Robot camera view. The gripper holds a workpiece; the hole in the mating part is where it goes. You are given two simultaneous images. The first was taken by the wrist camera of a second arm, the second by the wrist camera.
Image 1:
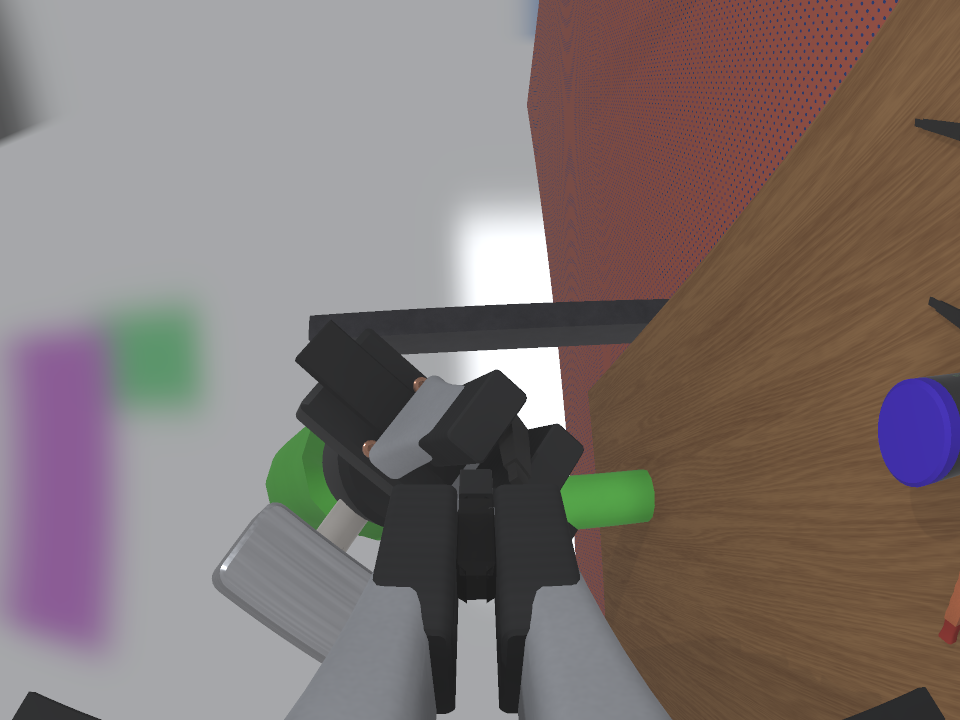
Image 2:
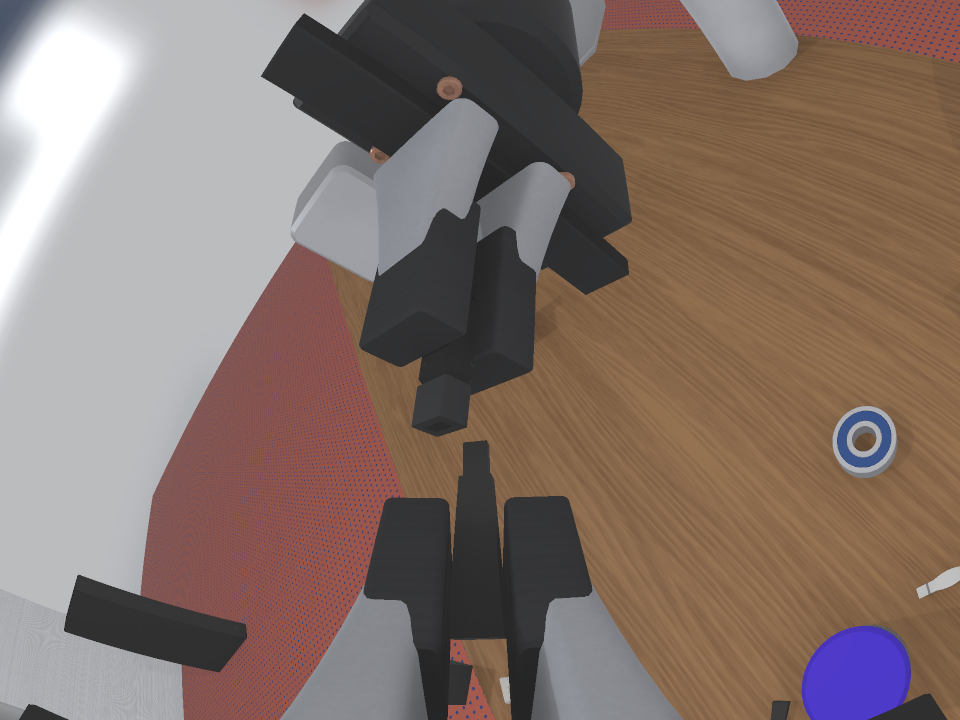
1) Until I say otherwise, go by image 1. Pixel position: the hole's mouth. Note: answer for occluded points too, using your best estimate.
(475, 487)
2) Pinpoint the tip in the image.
(519, 486)
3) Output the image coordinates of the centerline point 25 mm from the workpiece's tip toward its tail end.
(512, 432)
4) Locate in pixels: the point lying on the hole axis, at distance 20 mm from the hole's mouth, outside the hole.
(475, 430)
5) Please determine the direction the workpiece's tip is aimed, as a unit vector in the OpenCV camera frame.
[0.00, 0.25, -0.97]
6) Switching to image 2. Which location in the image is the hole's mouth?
(438, 426)
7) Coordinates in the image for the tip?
(476, 443)
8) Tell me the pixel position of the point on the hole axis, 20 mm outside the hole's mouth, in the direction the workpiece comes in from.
(423, 555)
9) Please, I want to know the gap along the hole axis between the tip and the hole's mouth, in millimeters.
0 mm
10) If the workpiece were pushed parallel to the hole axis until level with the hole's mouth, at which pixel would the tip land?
(476, 441)
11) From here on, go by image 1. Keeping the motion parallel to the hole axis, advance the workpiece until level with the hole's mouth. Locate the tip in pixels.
(519, 488)
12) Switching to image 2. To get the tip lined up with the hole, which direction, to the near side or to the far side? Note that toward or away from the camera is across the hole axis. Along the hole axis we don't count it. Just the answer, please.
near side
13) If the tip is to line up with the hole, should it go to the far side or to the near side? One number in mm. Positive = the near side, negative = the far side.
5
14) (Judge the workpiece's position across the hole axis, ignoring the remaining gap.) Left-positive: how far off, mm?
-6 mm
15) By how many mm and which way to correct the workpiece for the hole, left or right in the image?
6 mm left
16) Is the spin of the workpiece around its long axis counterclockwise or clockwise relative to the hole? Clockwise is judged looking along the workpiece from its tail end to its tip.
clockwise
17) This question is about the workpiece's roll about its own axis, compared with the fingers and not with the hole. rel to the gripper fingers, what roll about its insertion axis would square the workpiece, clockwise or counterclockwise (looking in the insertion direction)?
clockwise
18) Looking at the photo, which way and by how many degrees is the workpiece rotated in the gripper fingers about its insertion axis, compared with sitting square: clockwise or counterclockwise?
counterclockwise, 12°
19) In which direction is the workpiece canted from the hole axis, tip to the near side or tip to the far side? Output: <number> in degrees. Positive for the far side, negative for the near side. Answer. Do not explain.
5
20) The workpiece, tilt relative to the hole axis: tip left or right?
left
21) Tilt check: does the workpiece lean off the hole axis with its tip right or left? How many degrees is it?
left, 5°
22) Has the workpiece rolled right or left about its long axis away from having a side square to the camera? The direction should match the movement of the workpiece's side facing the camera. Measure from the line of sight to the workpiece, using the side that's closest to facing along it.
left
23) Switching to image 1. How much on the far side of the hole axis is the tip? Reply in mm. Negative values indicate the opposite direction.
1
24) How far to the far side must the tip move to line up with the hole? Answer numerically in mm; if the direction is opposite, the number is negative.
-1
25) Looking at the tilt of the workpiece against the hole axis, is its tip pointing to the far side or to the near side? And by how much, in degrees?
near side, 7°
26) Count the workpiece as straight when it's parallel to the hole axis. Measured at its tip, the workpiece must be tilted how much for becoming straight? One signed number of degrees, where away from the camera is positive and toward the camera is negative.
+7°
